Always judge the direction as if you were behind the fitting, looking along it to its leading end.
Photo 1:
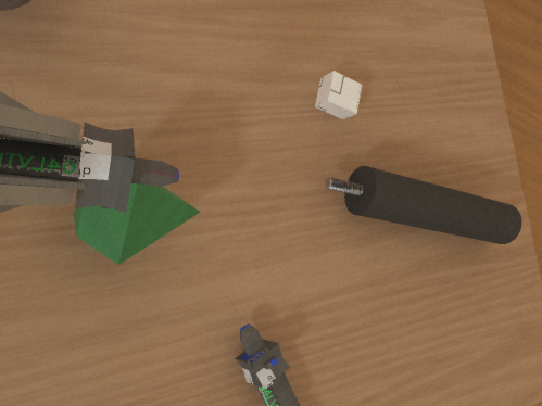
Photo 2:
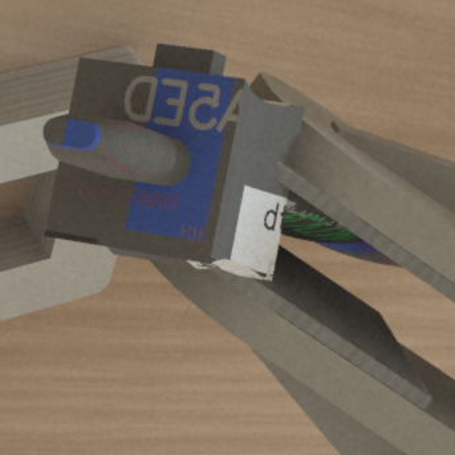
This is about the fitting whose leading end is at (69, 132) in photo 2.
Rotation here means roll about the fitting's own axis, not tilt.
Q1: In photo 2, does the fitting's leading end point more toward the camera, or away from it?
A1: toward

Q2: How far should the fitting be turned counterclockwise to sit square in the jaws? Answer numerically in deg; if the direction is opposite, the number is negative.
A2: 29.0
